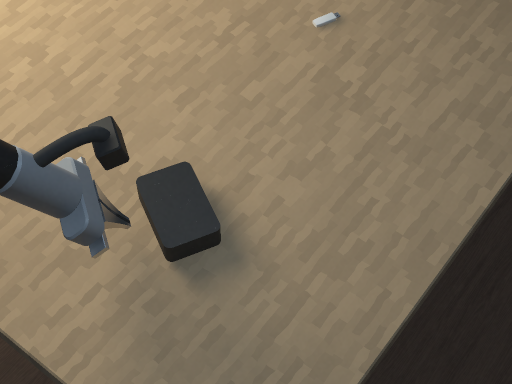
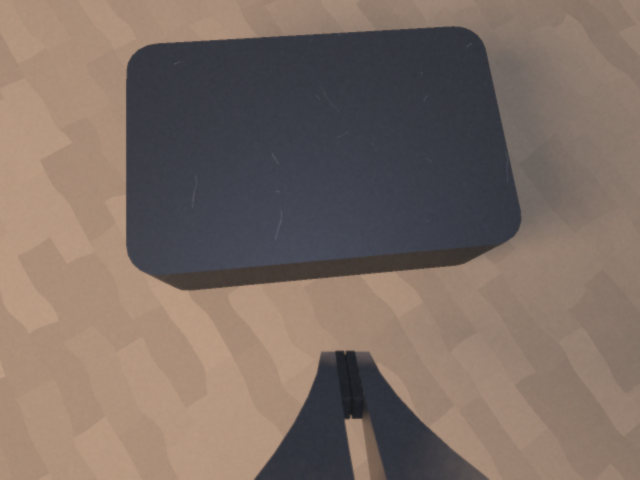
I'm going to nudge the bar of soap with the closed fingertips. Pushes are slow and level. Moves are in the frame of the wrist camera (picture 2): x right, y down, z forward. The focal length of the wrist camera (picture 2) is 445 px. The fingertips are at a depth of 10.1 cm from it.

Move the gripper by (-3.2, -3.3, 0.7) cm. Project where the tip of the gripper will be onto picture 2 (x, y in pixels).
(209, 214)

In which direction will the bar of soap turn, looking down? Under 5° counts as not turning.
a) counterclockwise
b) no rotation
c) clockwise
c

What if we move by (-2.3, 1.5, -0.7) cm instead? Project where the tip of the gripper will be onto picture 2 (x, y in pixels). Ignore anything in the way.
(239, 437)
